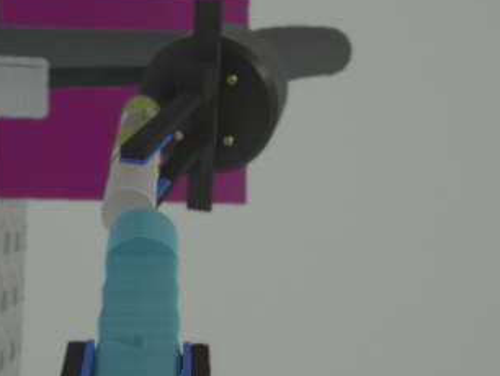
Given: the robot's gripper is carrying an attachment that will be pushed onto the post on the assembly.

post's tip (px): (128, 214)
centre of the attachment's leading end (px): (143, 237)
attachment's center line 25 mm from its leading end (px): (141, 283)
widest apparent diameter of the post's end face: 54 px
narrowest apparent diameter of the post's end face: 49 px
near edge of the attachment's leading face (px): (146, 207)
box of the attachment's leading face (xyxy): [108, 207, 177, 266]
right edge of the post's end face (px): (154, 217)
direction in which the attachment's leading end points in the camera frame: [-0.05, -0.44, 0.90]
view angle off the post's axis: 23°
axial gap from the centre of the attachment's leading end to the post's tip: 13.1 mm
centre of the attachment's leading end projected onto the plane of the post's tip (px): (144, 221)
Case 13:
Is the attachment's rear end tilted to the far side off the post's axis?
yes
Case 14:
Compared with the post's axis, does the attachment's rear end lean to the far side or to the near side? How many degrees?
far side, 7°
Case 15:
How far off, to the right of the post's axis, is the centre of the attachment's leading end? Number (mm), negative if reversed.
5.9
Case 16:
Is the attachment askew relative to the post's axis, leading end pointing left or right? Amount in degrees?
left, 1°
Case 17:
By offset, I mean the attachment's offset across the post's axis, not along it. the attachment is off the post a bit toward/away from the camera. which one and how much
away, 2.1 mm
